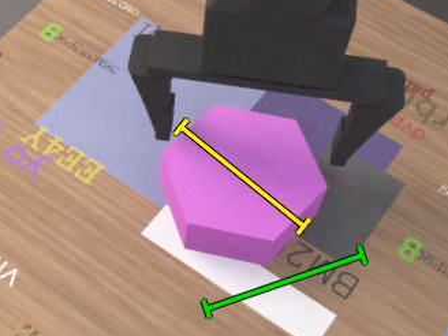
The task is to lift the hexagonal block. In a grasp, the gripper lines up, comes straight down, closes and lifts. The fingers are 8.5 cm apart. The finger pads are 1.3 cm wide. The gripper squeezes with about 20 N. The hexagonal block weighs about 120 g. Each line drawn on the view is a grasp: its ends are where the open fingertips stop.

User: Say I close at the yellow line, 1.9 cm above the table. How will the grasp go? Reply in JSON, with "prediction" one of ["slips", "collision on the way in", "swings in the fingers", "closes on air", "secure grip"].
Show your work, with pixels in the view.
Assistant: Open fingertips: [181, 127] and [303, 226]
Way in: clear.
The fingers overlap it by 0.8 cm from their tips.
Width at the pads: 7.3 cm
Once gripped, the pads press on it head-on.
Weight: about 120 g
Center of mass: [240, 183], 0.1 cm horizontally from the middle of where it's gripped
The pads can hold that.
Answer: {"prediction": "secure grip"}
